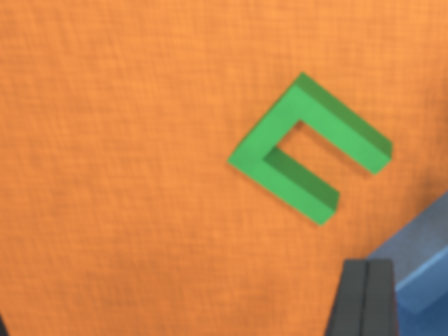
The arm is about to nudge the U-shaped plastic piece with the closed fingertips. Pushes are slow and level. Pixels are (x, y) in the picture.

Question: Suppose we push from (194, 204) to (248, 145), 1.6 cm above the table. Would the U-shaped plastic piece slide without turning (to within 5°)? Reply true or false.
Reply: false
